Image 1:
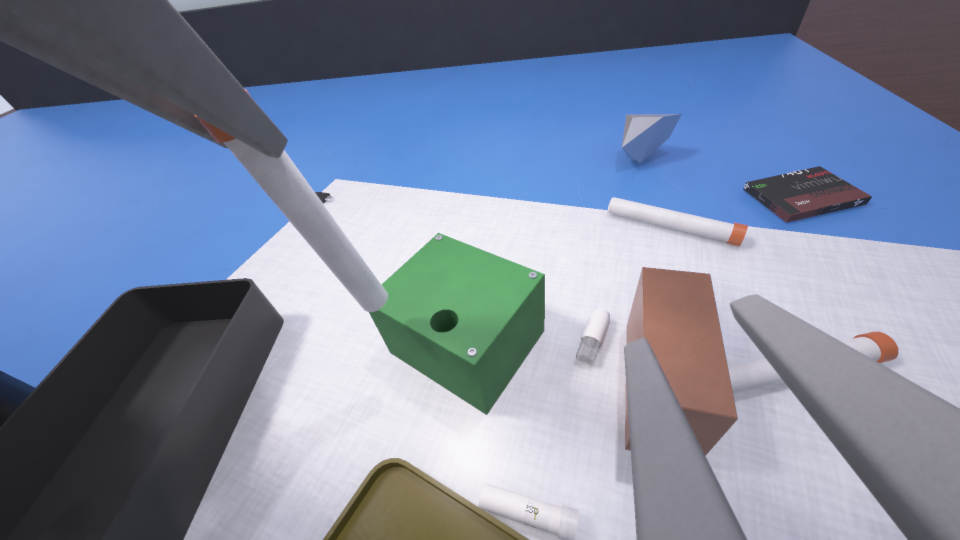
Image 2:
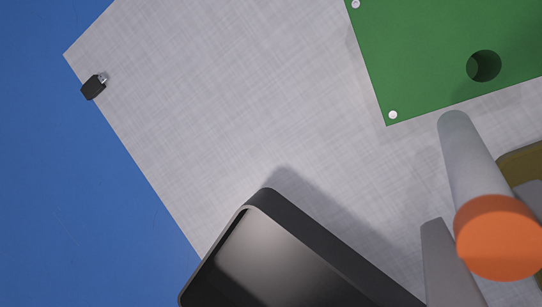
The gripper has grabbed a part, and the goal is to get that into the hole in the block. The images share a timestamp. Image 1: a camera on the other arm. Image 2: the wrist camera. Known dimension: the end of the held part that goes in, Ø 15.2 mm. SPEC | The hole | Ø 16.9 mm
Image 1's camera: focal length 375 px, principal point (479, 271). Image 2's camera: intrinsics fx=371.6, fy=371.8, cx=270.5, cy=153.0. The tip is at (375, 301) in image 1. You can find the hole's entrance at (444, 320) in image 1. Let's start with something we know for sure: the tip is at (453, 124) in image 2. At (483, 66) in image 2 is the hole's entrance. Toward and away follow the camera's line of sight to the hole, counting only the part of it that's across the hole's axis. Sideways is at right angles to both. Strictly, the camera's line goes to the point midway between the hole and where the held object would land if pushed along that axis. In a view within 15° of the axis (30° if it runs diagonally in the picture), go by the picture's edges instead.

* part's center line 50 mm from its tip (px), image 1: (323, 234)
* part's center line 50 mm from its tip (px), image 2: (466, 158)
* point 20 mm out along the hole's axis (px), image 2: (494, 64)
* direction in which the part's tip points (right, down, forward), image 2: [0.34, -0.32, 0.88]
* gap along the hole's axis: 24 mm
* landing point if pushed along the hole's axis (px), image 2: (445, 119)
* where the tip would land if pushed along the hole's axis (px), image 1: (388, 328)

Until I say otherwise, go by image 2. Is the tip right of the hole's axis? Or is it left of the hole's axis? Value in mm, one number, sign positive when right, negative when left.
-16

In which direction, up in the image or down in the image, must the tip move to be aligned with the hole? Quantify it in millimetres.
up, 29 mm

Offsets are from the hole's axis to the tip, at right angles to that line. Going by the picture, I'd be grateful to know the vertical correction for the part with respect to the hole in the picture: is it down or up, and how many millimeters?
Up, 29 mm

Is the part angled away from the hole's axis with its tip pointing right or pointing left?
right

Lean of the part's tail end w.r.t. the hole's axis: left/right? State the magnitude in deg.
left, 3.8°

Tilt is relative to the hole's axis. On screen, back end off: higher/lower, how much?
Lower, 8.4°
